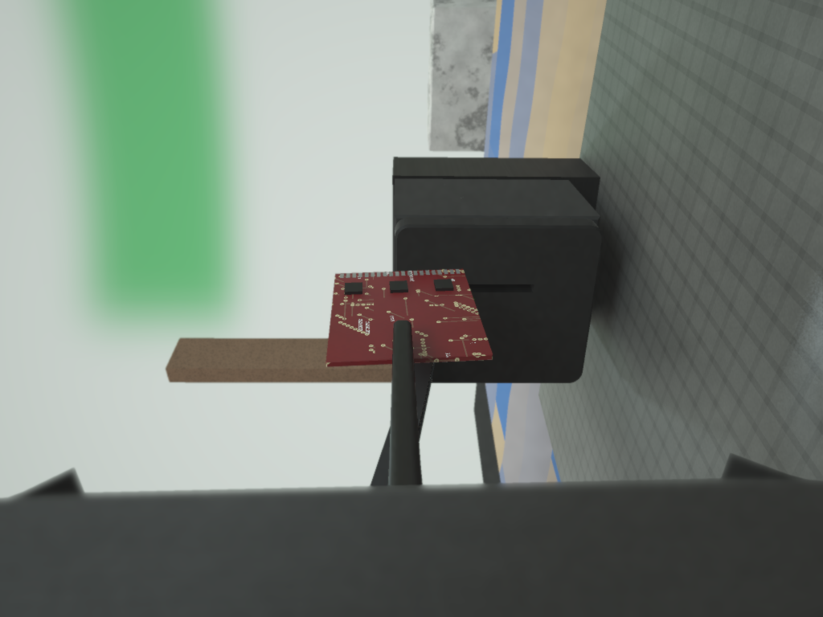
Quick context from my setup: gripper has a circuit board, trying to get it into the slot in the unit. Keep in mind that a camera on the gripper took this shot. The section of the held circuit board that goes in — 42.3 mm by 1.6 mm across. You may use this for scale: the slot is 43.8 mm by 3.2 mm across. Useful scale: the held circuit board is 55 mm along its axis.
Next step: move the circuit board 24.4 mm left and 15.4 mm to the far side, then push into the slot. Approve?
No. That move goes the wrong way. Swing the circuit board's rear end 3° left, pivoting on its leading end. Shift the circuit board 24.4 mm right and 15.4 mm to the far side. Then slide it straight in.

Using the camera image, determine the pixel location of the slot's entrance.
(472, 288)

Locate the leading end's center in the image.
(399, 273)

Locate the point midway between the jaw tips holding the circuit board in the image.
(402, 340)

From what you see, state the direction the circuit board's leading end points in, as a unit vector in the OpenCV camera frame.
[-0.07, -0.45, 0.89]

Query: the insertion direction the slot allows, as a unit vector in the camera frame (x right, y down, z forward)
[-0.01, -0.45, 0.89]

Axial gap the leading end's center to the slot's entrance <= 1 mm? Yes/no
No

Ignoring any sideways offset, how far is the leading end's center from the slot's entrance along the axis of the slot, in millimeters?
13.7 mm

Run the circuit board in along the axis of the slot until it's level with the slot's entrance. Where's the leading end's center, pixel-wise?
(399, 257)

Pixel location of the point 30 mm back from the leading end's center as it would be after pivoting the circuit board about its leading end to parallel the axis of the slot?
(399, 314)
